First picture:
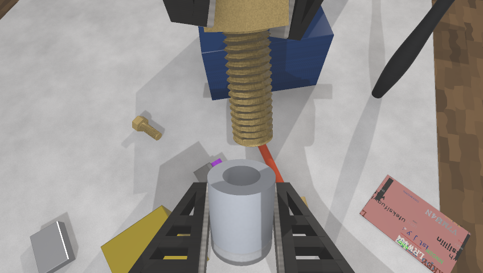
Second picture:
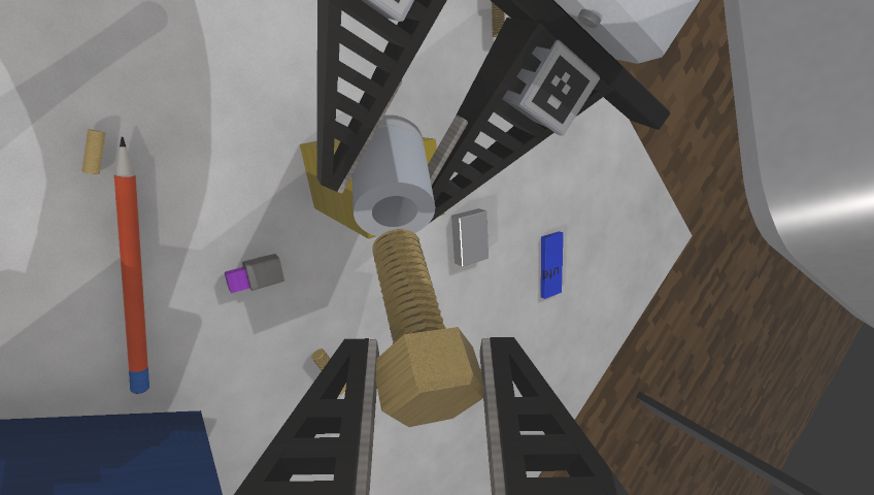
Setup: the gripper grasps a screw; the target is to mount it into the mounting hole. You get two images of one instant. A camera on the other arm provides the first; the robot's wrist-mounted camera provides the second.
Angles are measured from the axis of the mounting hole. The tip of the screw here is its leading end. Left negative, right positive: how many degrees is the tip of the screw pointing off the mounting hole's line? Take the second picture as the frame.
-7°
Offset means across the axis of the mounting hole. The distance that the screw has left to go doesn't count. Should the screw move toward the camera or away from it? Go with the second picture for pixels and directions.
away
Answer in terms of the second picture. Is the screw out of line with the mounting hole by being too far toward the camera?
Yes
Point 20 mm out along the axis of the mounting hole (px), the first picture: (241, 103)
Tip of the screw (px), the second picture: (395, 244)
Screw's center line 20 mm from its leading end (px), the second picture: (417, 327)
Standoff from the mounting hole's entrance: 12.2 mm
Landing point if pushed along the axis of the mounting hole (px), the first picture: (252, 180)
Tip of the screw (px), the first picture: (253, 137)
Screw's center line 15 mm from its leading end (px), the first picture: (249, 77)
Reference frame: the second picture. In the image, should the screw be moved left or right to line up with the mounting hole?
Right
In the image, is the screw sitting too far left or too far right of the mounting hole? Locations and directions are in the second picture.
Left
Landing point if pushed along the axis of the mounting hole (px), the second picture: (390, 201)
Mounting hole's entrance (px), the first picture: (241, 175)
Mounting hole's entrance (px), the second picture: (394, 212)
